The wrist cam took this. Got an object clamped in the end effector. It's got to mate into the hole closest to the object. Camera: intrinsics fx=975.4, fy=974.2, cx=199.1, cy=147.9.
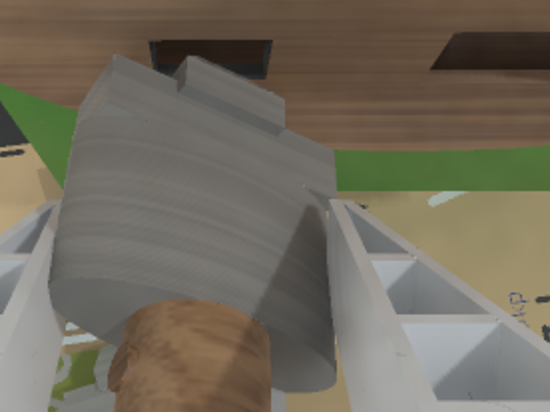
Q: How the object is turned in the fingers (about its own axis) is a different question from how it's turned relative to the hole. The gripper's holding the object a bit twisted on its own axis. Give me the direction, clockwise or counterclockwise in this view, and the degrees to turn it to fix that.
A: Counterclockwise, 29°
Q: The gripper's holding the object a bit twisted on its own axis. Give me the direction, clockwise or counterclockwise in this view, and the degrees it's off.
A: Clockwise, 29°
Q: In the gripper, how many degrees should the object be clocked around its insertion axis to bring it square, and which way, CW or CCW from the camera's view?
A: 29° CCW
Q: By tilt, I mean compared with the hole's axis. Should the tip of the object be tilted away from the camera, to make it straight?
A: No
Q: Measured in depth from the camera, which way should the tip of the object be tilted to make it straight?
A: Toward the camera
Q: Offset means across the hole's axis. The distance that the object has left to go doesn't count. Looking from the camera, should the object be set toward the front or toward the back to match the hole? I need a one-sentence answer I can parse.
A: It should be set toward the front.
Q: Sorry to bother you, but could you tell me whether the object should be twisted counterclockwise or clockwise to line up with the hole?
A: Counterclockwise
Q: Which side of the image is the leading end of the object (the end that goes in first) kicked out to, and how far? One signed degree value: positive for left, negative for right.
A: -2°
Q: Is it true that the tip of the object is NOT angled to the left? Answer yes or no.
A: yes
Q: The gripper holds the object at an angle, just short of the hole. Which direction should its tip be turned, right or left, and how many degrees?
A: Left, 2 degrees
